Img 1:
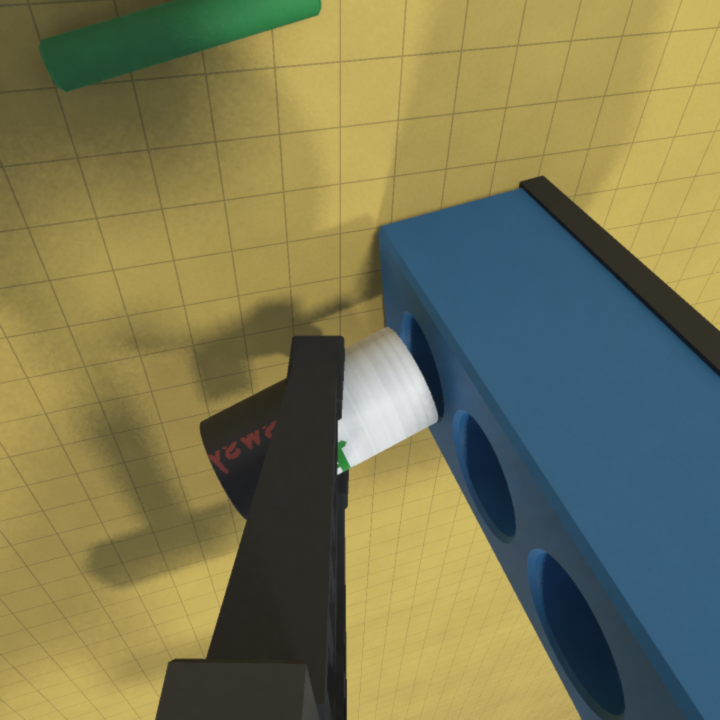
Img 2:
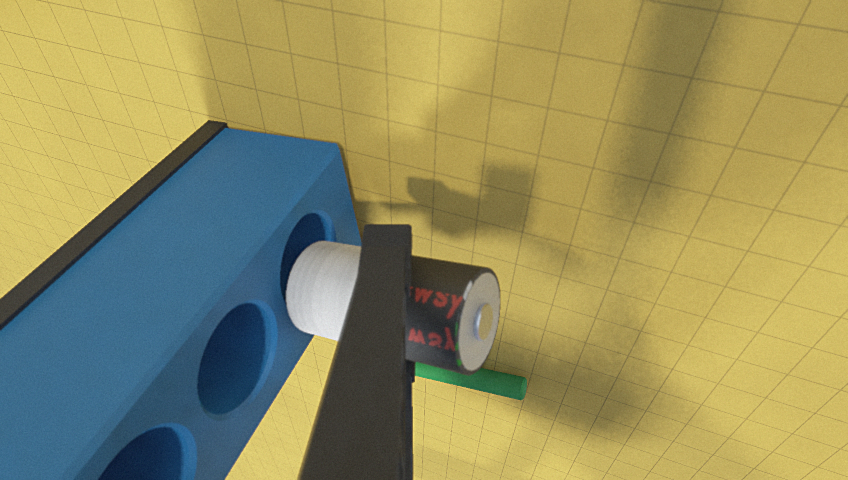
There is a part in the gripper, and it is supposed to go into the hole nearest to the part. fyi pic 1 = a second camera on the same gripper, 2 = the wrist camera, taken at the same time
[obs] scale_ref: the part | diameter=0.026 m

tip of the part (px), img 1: (411, 373)
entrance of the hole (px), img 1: (420, 367)
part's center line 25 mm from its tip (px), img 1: (320, 421)
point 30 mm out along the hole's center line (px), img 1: (307, 402)
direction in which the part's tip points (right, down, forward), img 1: [0.89, -0.45, 0.10]
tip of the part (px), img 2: (318, 286)
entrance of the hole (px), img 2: (310, 261)
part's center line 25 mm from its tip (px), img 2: (392, 302)
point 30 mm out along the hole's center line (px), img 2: (407, 282)
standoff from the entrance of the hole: 4.1 mm
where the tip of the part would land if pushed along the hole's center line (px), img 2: (305, 283)
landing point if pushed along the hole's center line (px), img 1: (427, 368)
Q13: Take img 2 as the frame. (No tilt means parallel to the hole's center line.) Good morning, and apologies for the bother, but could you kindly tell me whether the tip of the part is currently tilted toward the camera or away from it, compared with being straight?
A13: Away
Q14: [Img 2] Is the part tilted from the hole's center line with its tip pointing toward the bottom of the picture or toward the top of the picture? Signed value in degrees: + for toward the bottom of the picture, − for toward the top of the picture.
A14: 1.2
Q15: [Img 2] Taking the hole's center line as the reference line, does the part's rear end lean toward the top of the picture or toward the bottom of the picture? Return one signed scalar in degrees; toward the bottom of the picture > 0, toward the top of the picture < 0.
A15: -1.2
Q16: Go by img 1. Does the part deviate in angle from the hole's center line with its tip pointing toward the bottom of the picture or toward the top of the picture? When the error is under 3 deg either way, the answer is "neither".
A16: up
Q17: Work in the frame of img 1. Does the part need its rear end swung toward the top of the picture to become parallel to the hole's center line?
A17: yes
